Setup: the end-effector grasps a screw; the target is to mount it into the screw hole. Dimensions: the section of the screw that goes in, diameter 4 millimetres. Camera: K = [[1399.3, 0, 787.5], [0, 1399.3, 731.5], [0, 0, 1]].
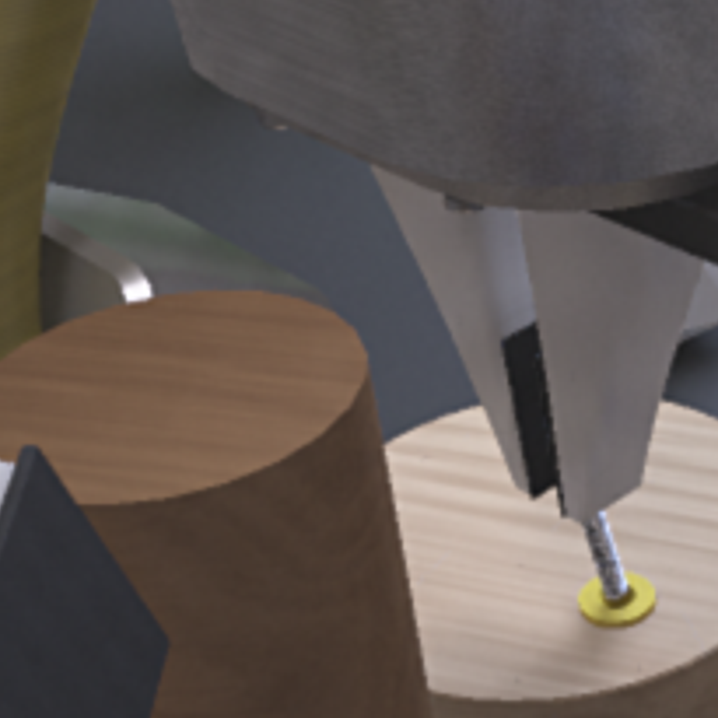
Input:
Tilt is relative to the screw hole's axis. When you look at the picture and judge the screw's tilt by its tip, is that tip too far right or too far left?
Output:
The tip is too far right.
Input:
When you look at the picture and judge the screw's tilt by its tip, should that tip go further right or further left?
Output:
The tip should go further left.
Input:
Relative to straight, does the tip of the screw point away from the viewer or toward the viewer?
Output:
away
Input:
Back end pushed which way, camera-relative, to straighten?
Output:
Away from the camera.
